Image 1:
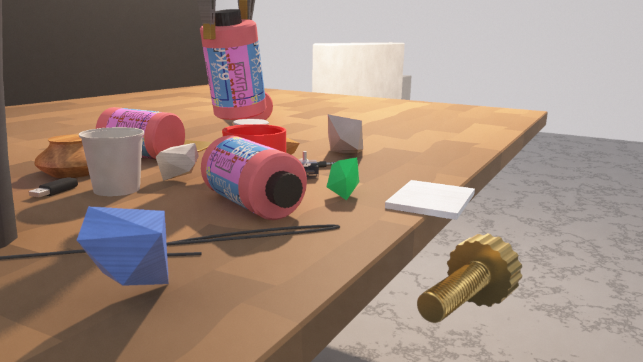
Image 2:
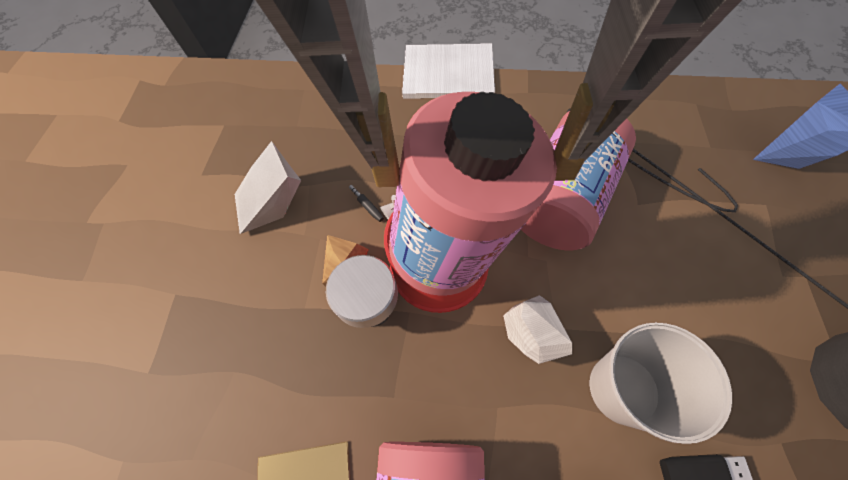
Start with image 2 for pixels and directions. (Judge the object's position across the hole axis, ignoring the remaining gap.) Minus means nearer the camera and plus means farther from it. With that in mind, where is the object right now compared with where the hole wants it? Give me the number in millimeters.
-16.2 mm
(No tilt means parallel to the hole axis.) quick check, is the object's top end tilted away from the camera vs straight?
no
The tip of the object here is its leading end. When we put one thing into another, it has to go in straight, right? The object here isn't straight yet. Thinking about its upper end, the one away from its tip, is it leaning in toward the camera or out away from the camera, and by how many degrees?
In toward the camera, 2 degrees.
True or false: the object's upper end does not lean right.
false
